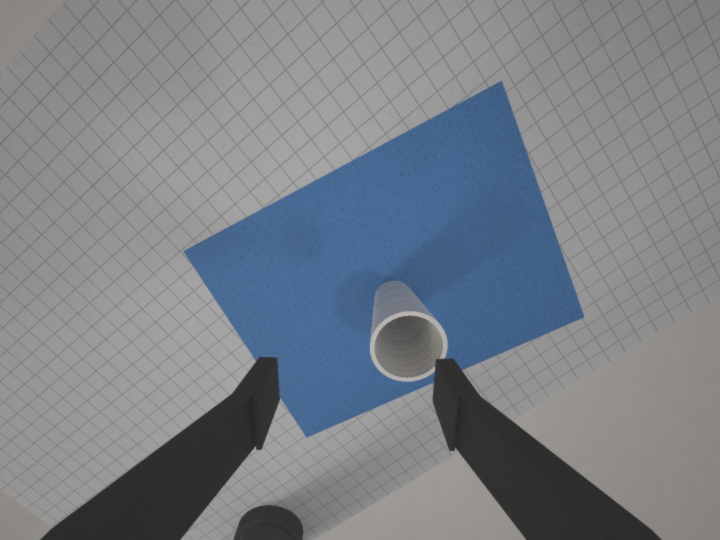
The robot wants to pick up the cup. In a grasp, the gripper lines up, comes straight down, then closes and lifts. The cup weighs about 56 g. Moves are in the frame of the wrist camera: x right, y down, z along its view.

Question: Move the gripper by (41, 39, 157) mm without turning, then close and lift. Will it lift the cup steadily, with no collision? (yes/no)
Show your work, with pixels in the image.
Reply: Open fingertips: (369, 362) and (438, 363)
Their height above the table: 78 mm
Way in: clear.
The fingers overlap it by 32 mm from their tips.
They meet a corner or a slope.
That's too steep for friction to hold.
Answer: no
